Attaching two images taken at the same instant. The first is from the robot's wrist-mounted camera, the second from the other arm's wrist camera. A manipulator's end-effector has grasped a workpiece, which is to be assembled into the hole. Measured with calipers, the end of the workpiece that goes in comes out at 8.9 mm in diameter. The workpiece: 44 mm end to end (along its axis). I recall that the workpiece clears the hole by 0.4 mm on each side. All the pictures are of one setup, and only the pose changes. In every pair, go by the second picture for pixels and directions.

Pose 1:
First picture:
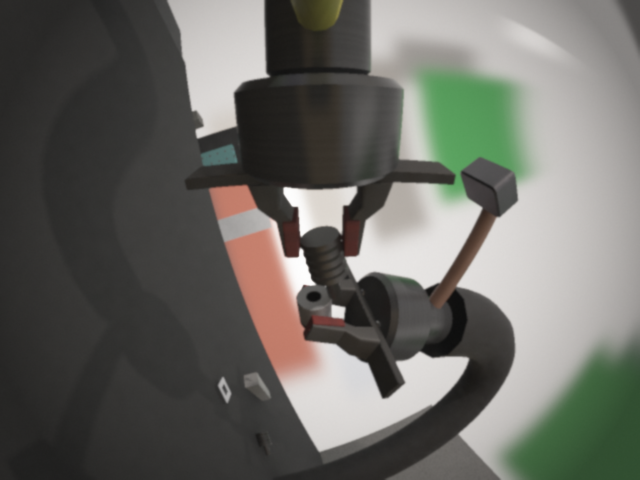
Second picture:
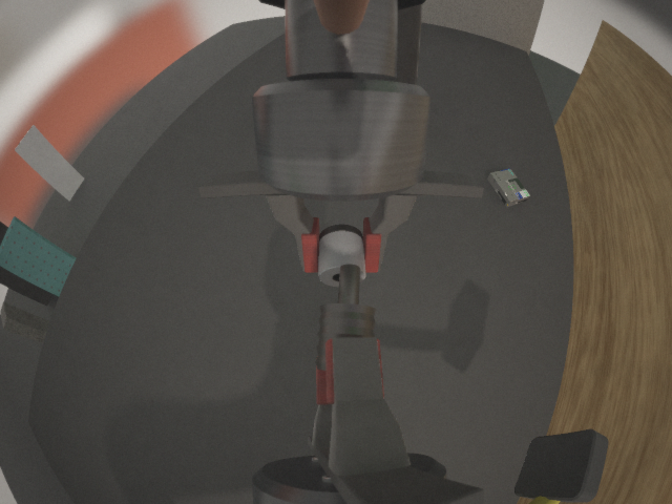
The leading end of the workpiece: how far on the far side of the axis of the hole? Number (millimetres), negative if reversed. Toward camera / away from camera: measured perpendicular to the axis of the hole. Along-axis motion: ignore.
-13.2
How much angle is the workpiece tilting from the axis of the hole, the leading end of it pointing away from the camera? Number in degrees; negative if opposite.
-9

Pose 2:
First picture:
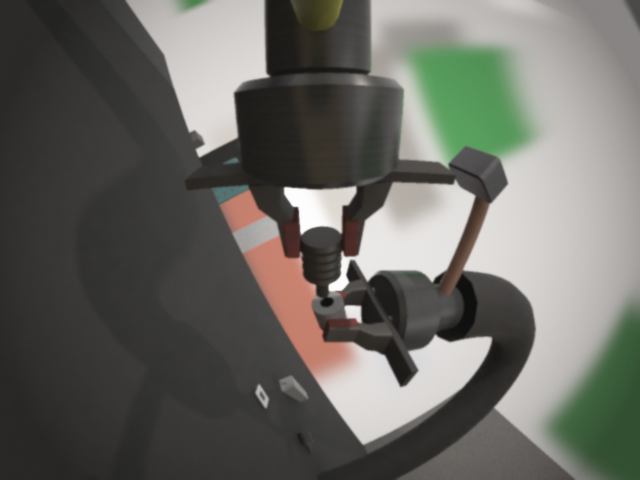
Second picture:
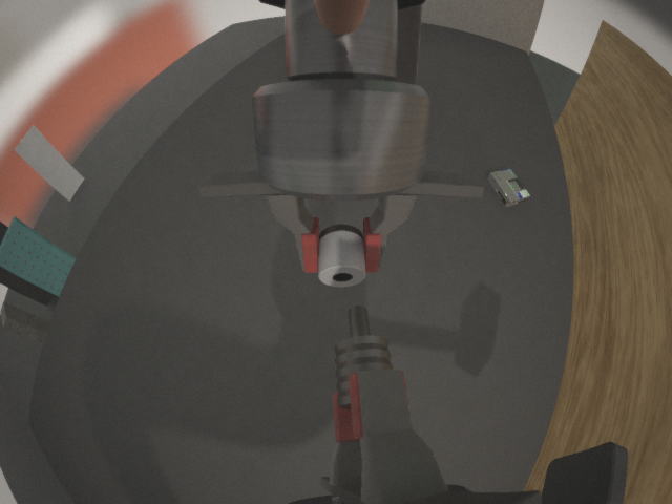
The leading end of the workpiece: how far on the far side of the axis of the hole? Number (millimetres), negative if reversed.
1.4
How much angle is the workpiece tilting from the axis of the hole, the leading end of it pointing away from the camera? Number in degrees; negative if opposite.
11
